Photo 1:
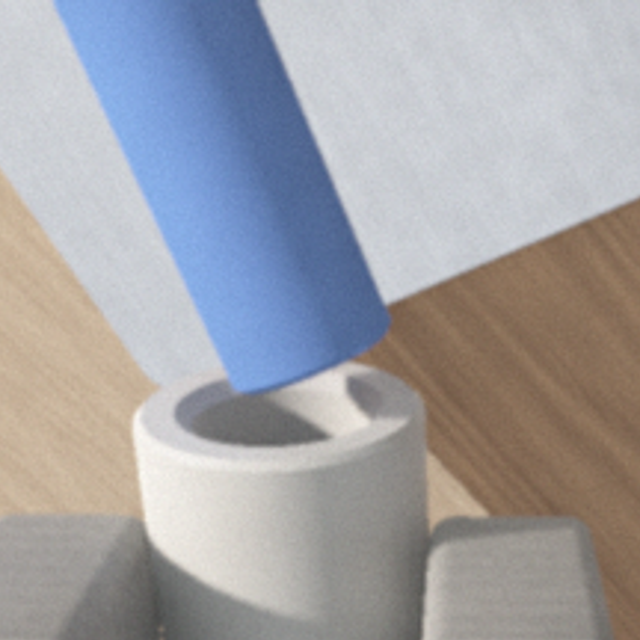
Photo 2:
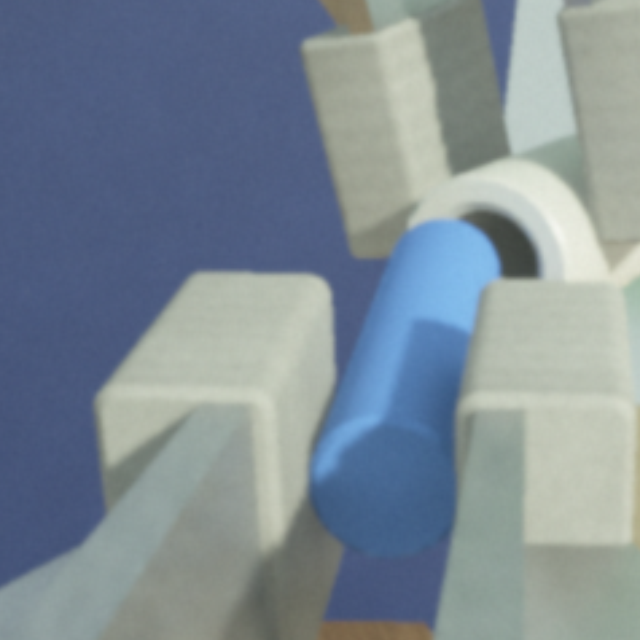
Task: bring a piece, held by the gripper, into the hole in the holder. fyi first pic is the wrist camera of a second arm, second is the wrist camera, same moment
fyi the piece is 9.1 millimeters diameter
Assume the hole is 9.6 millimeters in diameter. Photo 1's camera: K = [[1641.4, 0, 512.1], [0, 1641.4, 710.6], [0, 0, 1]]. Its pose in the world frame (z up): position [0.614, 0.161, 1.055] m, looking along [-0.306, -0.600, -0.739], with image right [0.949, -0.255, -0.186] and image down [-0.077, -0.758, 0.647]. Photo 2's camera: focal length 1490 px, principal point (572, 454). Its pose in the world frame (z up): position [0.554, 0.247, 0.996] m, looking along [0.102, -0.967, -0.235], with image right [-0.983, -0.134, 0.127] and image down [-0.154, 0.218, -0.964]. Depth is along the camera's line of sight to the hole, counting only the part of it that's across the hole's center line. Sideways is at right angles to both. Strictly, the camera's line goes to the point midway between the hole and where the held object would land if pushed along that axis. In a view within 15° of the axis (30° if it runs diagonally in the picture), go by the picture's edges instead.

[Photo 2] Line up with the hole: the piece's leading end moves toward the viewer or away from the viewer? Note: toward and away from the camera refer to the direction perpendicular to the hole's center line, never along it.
Toward
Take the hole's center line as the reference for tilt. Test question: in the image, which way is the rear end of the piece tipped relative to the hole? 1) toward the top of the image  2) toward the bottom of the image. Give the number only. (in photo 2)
2
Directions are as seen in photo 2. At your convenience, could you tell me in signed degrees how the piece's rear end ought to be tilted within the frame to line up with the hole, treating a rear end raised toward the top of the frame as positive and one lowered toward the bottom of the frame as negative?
+13°
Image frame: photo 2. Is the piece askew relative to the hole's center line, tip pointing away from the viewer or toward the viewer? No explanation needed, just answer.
Away
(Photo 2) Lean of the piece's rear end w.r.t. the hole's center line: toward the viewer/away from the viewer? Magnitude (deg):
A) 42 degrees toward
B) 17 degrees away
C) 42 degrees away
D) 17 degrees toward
D
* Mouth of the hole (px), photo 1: (279, 406)
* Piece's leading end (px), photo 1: (315, 360)
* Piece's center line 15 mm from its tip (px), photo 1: (191, 79)
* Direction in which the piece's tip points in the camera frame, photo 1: [0.36, 0.84, 0.40]
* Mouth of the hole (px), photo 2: (483, 268)
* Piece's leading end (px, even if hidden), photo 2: (444, 270)
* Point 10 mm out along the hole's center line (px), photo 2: (429, 296)
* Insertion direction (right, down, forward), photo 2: [0.37, -0.33, 0.87]
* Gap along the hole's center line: 2.7 mm
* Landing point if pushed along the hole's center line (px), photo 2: (458, 263)
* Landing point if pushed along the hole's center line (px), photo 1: (318, 409)
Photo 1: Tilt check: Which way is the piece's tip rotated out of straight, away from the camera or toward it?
The tip is rotated 9° toward the camera.
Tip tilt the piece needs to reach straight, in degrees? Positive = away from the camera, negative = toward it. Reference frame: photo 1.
+9°
